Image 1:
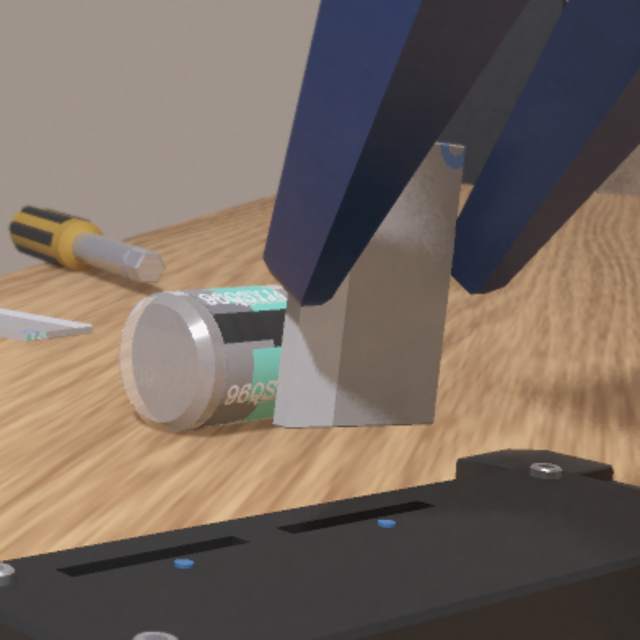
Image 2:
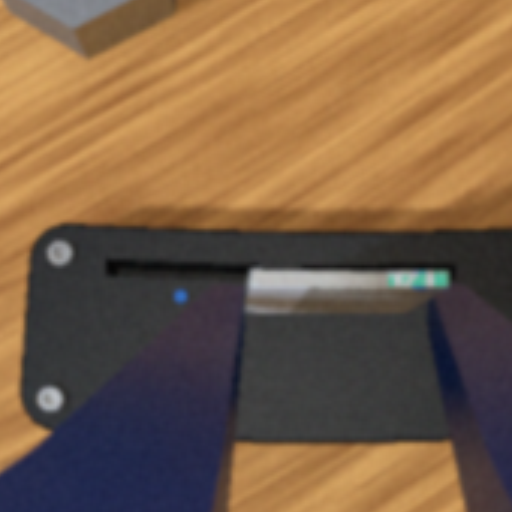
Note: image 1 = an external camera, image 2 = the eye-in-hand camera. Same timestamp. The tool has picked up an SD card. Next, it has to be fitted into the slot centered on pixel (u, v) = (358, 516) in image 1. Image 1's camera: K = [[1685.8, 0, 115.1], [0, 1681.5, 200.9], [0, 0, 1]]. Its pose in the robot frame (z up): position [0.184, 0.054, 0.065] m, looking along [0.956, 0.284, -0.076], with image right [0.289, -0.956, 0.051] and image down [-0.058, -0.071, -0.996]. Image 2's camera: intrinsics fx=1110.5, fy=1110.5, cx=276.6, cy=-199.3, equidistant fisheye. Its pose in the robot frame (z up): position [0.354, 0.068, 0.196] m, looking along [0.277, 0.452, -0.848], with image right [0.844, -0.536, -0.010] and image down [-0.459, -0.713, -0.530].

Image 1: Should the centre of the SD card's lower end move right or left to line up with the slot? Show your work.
Bottom at (356, 425), slot at (358, 516)
Gap along the axis ≈ 13.1 mm
Pushed straight in, it lands at (348, 542)
Its miss has a component of 8.3 px left
Scale that way ≈ 8.9 px/mm
Offset = 8.3 / 8.9 = 0.9 mm
So: right

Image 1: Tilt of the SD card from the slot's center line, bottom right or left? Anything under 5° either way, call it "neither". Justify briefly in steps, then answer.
Bottom at (356, 425)
20 mm back along its center line: (376, 244)
If it were straight, that would be at (367, 244)
The difference has a component of 9.2 px right
At about 9.26 px/mm, that's 9.2 / 9.26 = 1.0 mm
Its top leans asin(1.0 / 20) = 3° that way, so its bottom points left
So: neither

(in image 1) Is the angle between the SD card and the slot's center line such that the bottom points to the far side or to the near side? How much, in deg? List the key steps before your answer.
If it were straight, the SD card would be seen about 79° from end-on
It's seen about 82° from end-on
Its top leans 82 - 79 = 3° to the far side, so its bottom points to the near side
So: near side, 3°

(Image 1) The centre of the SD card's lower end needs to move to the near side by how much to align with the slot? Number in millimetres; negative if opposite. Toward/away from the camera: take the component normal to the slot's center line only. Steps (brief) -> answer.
Bottom at (356, 425), slot at (358, 516)
Gap along the axis ≈ 13.1 mm
Pushed straight in, it lands at (348, 542)
Its miss has a component of 26.3 px to the near side
Scale that way ≈ 2.27 px/mm
Offset = 26.3 / 2.27 = 11.6 mm
So: -11.6

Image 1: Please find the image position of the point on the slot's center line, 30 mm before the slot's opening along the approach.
(374, 262)

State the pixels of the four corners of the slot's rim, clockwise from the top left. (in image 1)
(274, 527), (418, 500), (437, 506), (293, 534)

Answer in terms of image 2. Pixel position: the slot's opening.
(378, 273)

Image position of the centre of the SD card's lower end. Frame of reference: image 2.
(322, 306)

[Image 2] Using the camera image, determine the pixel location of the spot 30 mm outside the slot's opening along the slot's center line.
(395, 243)

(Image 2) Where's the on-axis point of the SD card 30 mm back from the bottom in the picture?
(348, 282)

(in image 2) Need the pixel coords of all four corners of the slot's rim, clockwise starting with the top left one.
(301, 264), (455, 262), (456, 280), (301, 282)

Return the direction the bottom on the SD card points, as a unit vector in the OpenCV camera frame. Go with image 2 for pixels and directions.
[-0.07, 0.53, 0.85]

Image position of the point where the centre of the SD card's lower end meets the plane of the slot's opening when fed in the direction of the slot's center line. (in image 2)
(320, 315)

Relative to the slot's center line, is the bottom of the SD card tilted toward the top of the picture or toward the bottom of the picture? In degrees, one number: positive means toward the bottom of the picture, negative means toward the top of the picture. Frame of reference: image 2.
0
